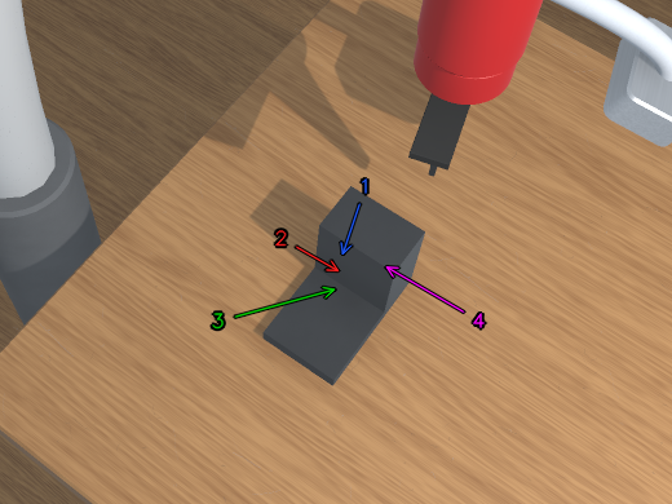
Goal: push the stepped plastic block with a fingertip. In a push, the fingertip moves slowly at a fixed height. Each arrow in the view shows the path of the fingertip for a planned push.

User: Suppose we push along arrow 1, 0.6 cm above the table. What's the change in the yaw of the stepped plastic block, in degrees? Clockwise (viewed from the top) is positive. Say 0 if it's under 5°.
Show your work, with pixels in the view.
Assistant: The push goes from [359, 204] to [342, 253].
In the view, it goes mostly down.
The center of mass is at [357, 269]. Projected to the push's height, it's at [354, 284].
The push's line passes left of the center of mass.
Pushing down, left of the center of mass, turns it counterclockwise.
Answer: -18
